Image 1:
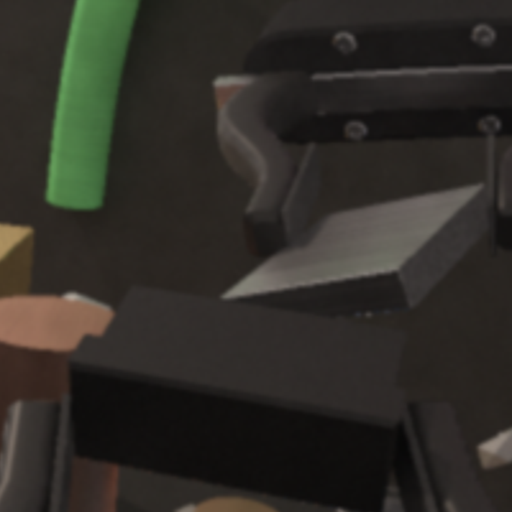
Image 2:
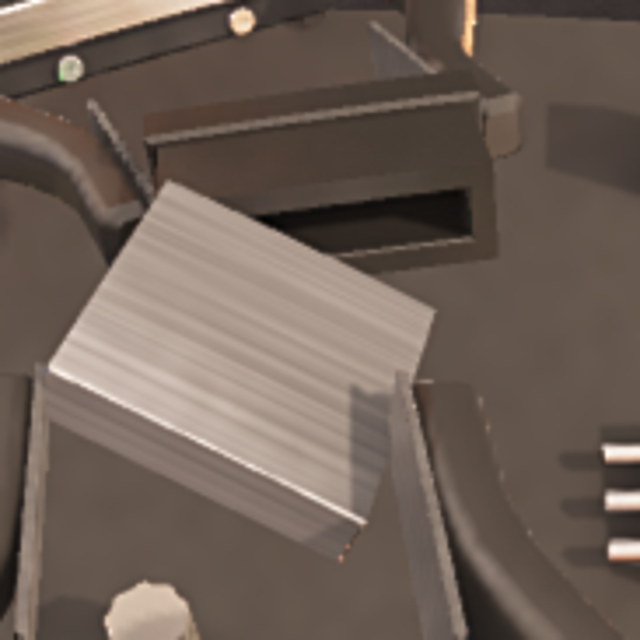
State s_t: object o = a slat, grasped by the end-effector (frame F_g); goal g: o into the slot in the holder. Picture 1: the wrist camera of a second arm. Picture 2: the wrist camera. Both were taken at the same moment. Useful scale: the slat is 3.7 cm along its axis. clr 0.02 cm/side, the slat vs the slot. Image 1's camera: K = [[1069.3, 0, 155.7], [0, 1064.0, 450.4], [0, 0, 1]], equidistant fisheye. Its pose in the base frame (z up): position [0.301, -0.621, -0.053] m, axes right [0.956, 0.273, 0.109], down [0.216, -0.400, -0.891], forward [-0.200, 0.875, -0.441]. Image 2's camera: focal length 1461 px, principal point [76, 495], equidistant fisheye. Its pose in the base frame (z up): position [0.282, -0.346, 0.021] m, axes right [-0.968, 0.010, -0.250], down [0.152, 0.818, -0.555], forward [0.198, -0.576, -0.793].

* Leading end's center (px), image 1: [311, 302]
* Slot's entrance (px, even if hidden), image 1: [264, 345]
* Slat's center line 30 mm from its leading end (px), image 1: [392, 230]
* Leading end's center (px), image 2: [292, 264]
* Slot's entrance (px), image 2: [331, 232]
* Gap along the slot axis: 10.3 mm
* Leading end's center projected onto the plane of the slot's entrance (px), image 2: [286, 219]
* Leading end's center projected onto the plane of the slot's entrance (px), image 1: [299, 337]
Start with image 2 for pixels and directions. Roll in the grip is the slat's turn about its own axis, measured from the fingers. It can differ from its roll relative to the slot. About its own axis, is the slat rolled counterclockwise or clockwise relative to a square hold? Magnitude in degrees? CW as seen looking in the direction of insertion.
Clockwise, 16°
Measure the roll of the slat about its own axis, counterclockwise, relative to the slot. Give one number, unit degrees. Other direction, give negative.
-28
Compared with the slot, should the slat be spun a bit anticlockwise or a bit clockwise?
anticlockwise
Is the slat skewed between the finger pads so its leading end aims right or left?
Right
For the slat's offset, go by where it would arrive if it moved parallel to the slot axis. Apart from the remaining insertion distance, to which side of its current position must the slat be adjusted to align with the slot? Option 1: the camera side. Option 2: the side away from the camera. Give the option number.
2
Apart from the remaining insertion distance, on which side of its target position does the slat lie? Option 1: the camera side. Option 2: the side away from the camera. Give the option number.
1
